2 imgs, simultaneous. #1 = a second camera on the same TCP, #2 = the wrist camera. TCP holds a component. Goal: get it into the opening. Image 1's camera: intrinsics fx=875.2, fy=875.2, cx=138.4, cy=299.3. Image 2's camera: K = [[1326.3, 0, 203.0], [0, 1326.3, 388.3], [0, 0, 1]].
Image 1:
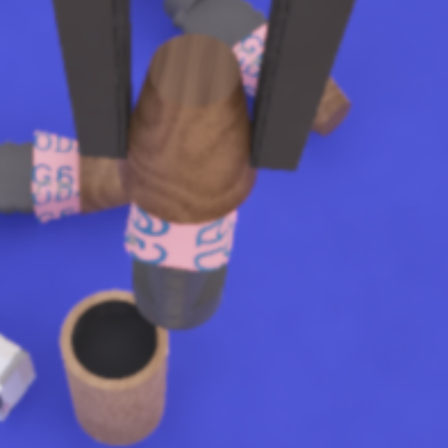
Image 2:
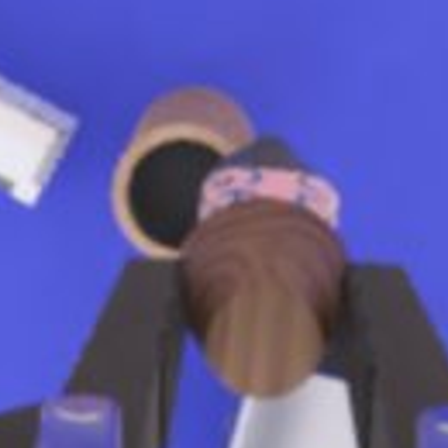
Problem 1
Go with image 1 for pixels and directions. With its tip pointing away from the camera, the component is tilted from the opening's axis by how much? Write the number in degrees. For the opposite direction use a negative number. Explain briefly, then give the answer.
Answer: If it were straight, the component would be seen about 26° from end-on
It's seen about 26° from end-on
Its back end leans 26 - 26 = 0°
Final answer: 0
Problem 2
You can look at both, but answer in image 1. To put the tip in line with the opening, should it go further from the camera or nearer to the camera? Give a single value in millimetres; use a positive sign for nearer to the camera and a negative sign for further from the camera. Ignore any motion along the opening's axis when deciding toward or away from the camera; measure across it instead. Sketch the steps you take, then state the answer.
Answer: Image 1: tip at (177, 291), opening at (114, 338)
Image 2: tip at (262, 201), opening at (183, 196)
Let g be the gap along the axis, d the offset away from image 1's camera, and s the offset to the right in image 1
s ≈ 14.9 mm
In image 1 it looks 9.6 mm out along the axis: 0.39 g + 0.92 d - 0.08 s = 9.6
In image 2 it looks -2.2 mm out along the axis: 0.23 g - 0.93 d - 0.29 s = -2.2
Solving: g = 20.9 mm, d = 2.9 mm
Final answer: 2.9
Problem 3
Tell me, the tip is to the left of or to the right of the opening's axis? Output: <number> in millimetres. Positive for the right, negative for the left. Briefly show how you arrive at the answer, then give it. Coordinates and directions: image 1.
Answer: Tip at (177, 291), opening at (114, 338)
Gap along the axis ≈ 20.7 mm
Pushed straight in, it lands at (174, 328)
Its miss has a component of 60.3 px to the right
Scale that way ≈ 4.04 px/mm
Offset = 60.3 / 4.04 = 14.9 mm
Final answer: 14.9
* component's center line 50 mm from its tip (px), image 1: (187, 165)
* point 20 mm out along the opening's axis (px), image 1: (111, 303)
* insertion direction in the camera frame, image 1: [0.01, 0.43, 0.90]
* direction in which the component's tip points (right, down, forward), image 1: [0.01, 0.43, 0.90]
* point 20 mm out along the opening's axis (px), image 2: (177, 221)
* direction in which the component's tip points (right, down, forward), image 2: [0.04, -0.36, 0.93]
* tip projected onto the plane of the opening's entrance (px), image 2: (262, 176)
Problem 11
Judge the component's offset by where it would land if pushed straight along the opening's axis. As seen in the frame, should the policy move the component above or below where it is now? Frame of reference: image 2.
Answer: Below
